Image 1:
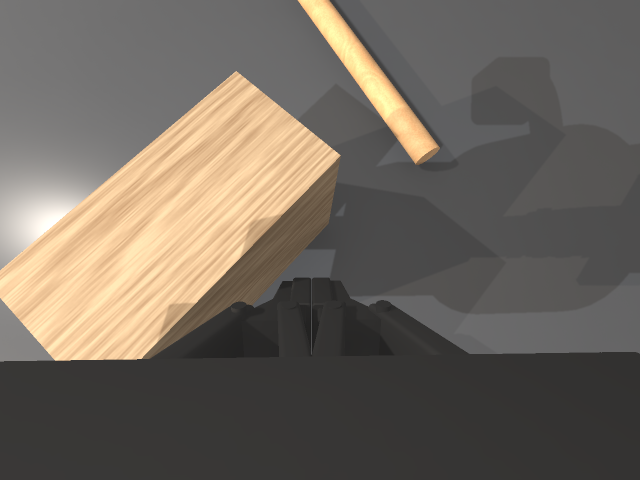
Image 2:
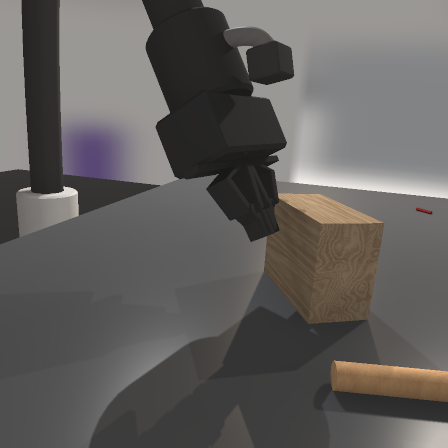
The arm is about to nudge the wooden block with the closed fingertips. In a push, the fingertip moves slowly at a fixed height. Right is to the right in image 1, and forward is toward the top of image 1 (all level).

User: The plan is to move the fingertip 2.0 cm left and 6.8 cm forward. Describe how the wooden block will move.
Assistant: It slides, and turns counterclockwise by about 30° (seen from above).

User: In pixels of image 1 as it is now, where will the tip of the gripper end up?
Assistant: (268, 145)

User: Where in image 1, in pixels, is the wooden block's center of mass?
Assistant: (214, 243)

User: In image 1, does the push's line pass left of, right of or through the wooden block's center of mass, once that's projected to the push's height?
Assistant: Right of it
